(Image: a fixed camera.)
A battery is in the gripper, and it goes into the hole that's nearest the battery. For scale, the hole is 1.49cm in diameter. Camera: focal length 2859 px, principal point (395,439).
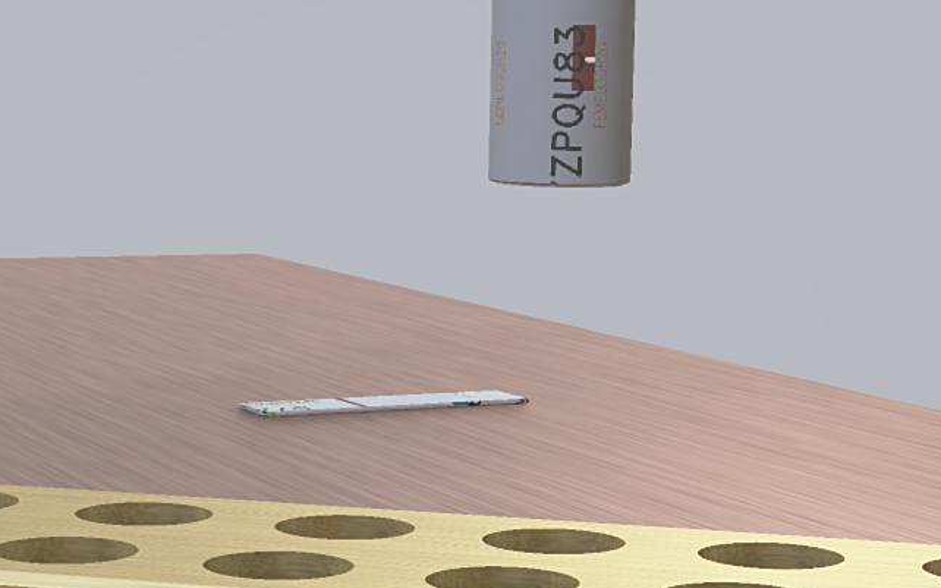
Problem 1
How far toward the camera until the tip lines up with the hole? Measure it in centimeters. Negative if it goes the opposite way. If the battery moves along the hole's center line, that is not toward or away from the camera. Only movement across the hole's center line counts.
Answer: -0.35
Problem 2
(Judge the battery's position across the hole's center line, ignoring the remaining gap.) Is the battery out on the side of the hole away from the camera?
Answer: No
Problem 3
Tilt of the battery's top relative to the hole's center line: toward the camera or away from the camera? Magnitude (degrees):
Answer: 0 degrees
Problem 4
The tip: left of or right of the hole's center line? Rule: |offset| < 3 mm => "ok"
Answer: ok
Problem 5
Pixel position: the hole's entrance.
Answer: (553,541)
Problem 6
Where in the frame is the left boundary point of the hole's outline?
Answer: (481,539)
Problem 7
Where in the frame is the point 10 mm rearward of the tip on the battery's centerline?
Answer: (561,83)
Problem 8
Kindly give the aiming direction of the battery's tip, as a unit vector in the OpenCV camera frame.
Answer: [-0.02, 0.99, 0.15]
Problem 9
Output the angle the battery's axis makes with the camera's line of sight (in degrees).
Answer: 87 degrees
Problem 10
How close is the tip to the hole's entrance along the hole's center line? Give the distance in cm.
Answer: 3.71 cm
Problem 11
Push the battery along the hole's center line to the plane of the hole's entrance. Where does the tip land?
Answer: (549,547)
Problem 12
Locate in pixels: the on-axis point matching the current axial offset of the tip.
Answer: (562,181)
